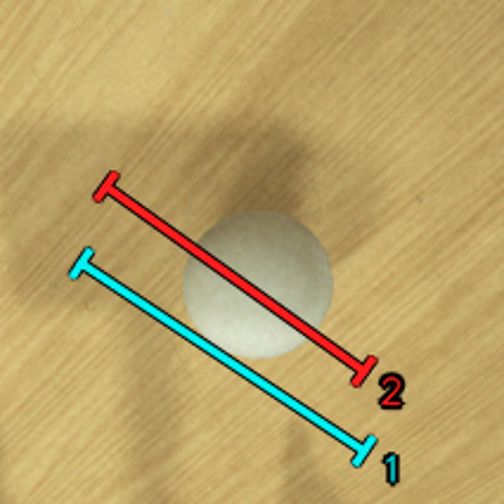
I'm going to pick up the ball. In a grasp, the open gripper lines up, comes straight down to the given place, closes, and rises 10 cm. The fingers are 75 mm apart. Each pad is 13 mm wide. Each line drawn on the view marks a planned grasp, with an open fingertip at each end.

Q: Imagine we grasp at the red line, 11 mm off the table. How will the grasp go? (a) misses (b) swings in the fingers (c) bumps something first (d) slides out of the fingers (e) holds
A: e
